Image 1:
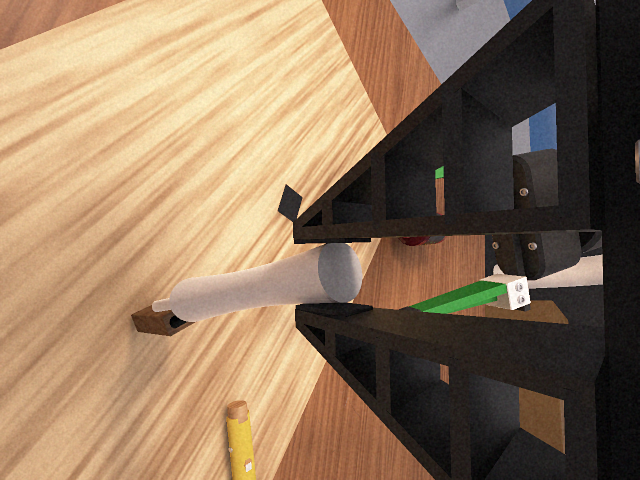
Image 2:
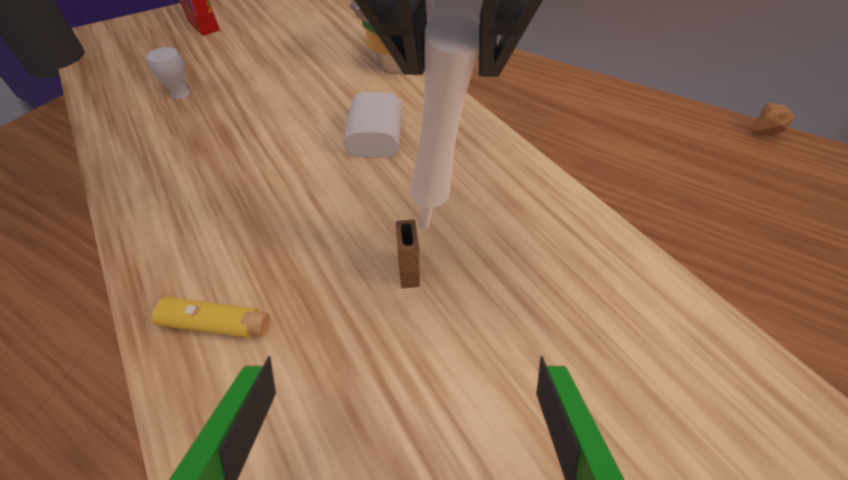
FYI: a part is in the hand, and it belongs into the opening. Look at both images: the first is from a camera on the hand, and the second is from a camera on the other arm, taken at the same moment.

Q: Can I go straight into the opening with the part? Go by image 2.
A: No. Tilt the part's tail end 5° left and 4° away from the camera, pivoting on its tip. Roll it 18° counterclockwise, as seen from its tail end. Shift the part 8 mm left and 7 mm toward the camera. Then slide it straight in.
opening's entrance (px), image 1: (183, 317)
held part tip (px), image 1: (165, 305)
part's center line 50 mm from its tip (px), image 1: (243, 289)
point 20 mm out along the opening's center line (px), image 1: (209, 319)
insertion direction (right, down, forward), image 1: [-0.76, 0.10, 0.64]
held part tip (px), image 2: (425, 219)
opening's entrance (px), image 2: (407, 234)
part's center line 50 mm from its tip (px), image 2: (437, 137)
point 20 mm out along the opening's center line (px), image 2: (405, 203)
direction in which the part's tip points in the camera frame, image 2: [-0.09, 0.58, 0.81]
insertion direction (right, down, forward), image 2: [0.00, 0.64, 0.77]
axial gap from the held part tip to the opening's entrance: 2 mm
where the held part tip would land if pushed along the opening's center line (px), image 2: (425, 222)
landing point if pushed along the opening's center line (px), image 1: (163, 304)
